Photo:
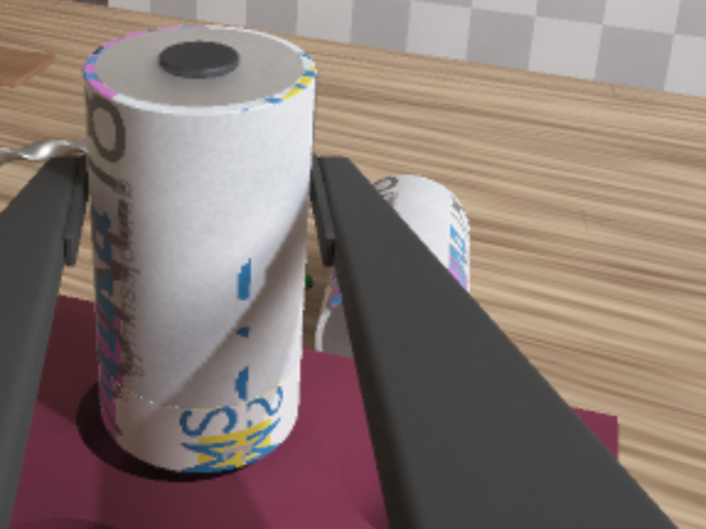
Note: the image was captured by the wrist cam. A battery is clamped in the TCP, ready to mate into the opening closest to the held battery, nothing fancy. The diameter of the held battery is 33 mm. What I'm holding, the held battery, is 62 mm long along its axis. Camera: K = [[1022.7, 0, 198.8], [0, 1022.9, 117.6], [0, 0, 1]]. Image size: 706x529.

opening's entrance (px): [178, 414]
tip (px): [199, 401]
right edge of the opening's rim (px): [280, 416]
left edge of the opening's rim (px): [77, 411]
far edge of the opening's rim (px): [181, 357]
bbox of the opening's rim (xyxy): [76, 357, 280, 482]
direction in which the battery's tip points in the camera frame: [0.00, 0.91, 0.42]
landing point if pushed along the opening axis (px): [198, 414]
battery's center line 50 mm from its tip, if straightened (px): [206, 120]
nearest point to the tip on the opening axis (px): [179, 401]

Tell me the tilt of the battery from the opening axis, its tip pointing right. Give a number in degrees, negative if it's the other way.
1.2

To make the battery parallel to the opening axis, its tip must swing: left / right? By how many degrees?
left, 1.2 deg

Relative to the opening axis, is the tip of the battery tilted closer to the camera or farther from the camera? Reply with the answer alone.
farther
